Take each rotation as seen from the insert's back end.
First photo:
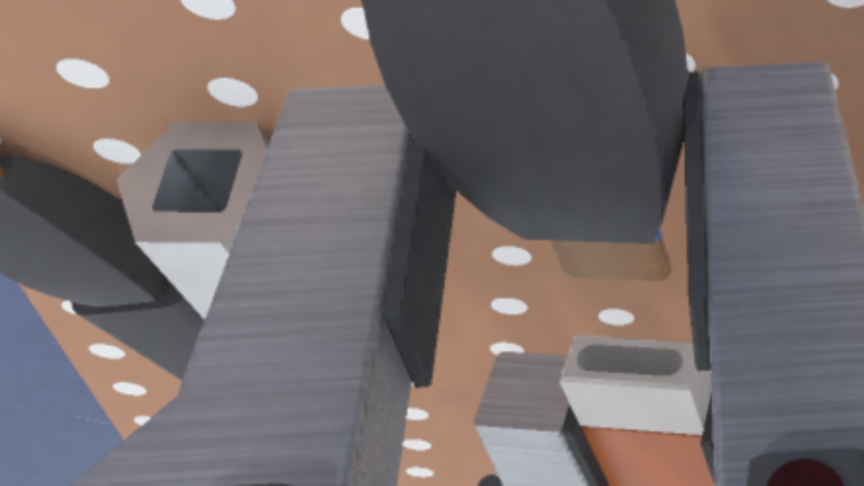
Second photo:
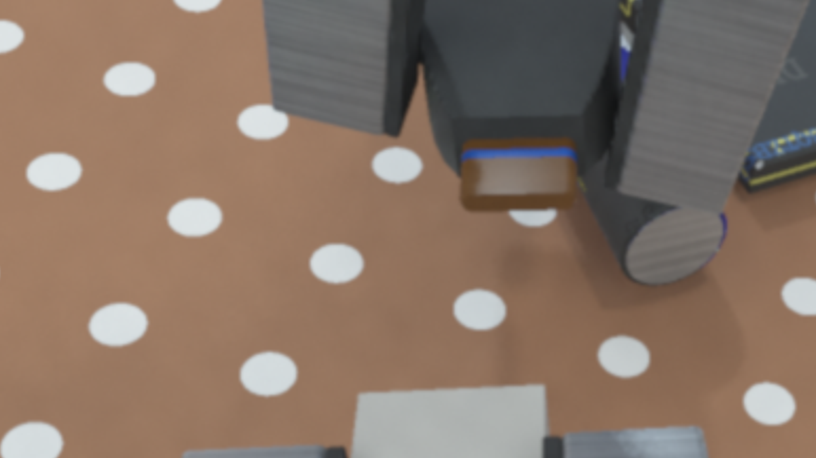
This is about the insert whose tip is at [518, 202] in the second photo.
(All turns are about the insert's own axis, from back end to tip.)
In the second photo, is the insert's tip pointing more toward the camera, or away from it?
toward

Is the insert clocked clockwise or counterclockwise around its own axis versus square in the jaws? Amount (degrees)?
clockwise, 12°

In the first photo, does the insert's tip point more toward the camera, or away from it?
away

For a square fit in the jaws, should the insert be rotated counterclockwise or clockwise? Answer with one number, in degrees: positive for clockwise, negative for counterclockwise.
-12
